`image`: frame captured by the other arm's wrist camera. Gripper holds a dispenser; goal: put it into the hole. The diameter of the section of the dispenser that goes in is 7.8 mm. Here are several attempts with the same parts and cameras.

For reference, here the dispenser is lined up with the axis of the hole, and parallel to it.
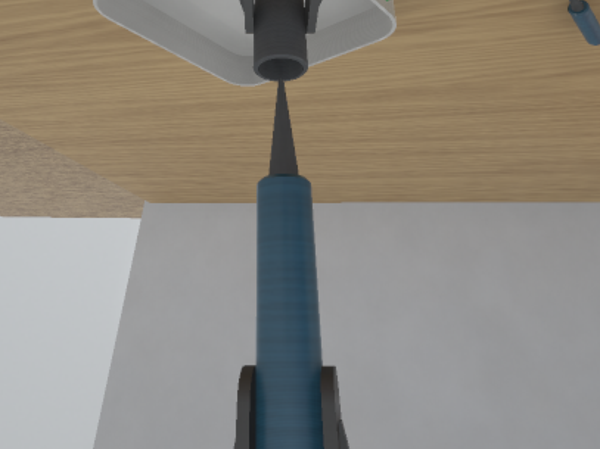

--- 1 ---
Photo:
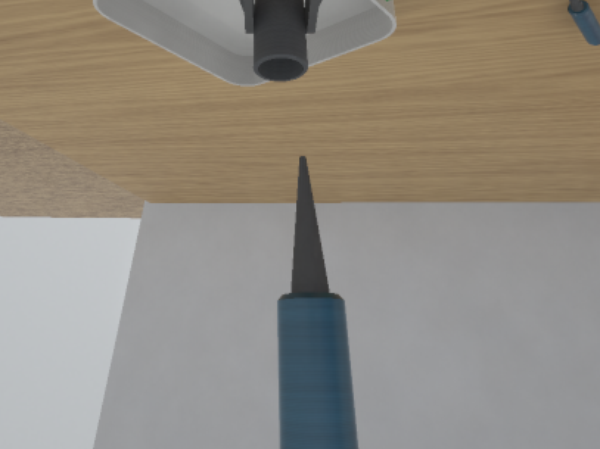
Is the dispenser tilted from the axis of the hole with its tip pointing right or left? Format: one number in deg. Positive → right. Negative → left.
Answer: 0
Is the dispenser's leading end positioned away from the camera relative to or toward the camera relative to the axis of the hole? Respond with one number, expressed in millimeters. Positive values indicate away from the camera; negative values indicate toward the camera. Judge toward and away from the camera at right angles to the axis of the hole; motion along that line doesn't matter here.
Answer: -8

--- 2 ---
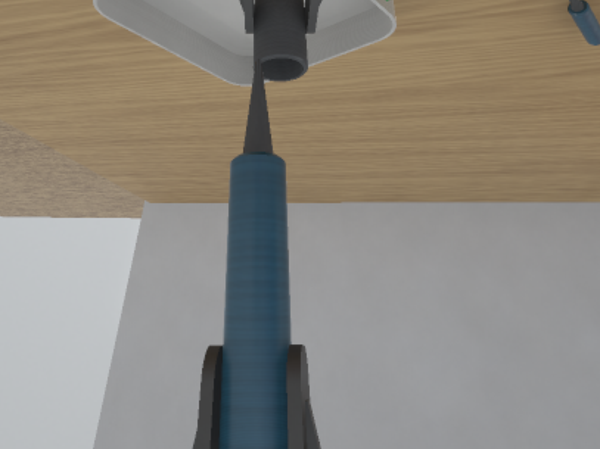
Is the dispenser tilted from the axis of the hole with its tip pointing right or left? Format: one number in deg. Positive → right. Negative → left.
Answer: 0
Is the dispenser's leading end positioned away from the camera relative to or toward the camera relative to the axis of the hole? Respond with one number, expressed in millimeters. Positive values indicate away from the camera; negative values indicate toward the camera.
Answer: -6

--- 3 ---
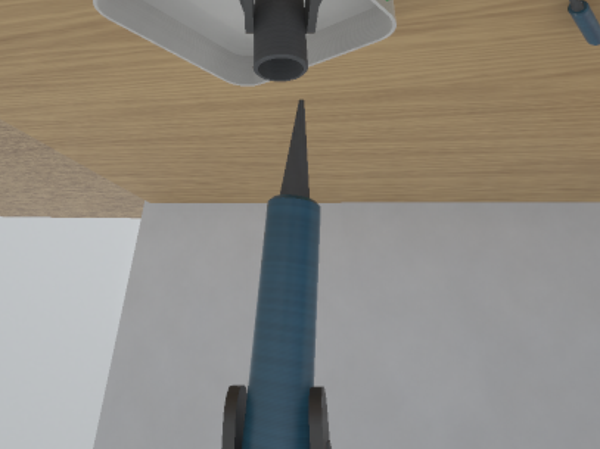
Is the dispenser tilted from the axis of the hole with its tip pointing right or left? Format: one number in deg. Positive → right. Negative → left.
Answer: 7
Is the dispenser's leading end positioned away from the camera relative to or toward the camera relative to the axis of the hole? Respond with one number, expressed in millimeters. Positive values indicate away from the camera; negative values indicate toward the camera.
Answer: 5

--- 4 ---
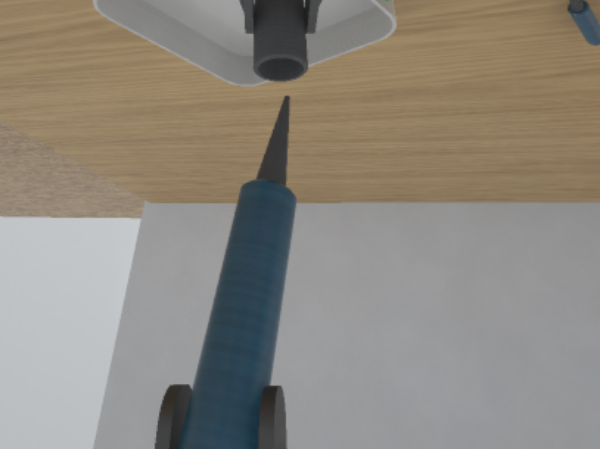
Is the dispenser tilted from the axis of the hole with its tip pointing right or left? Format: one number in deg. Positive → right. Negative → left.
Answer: 11
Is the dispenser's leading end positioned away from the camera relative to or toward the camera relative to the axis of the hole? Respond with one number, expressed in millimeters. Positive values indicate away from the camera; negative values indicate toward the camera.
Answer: 1

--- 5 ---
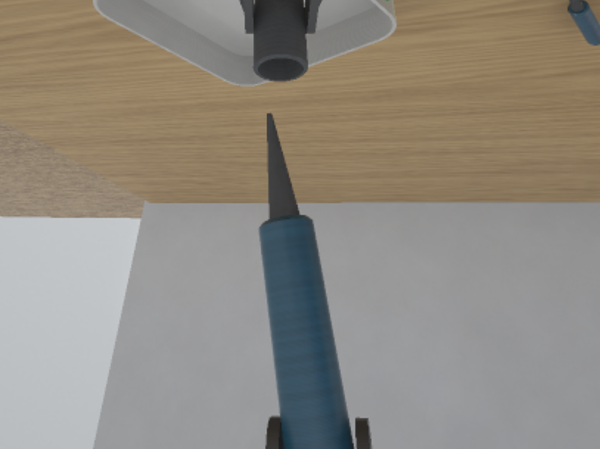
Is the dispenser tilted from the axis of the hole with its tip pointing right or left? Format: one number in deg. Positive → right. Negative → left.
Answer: -7
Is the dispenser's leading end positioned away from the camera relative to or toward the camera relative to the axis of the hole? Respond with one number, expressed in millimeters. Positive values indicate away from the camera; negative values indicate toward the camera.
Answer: 3

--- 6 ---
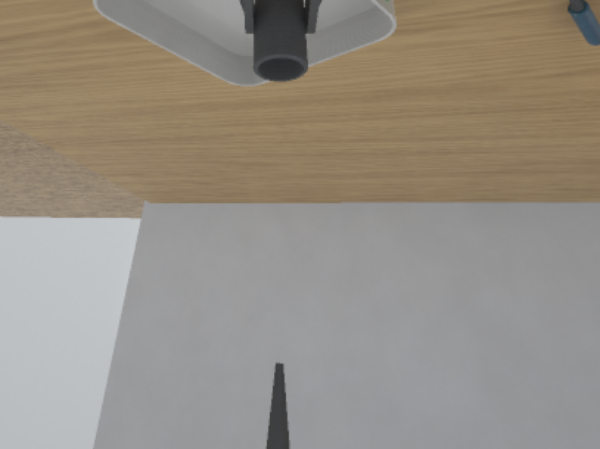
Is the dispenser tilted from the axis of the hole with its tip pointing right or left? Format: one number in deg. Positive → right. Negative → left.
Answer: 3
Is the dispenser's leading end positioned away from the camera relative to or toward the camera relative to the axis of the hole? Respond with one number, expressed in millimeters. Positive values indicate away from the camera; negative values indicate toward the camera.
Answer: 0

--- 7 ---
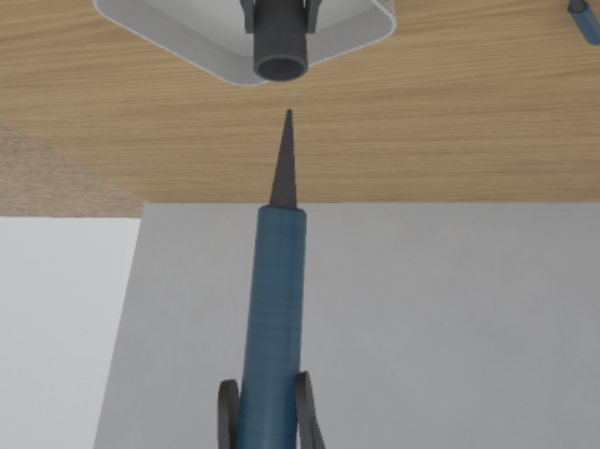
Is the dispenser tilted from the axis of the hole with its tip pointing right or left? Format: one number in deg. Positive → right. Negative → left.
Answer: 6
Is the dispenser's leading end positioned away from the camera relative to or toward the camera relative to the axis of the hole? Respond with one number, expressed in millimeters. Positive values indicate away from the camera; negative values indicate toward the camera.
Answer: 14
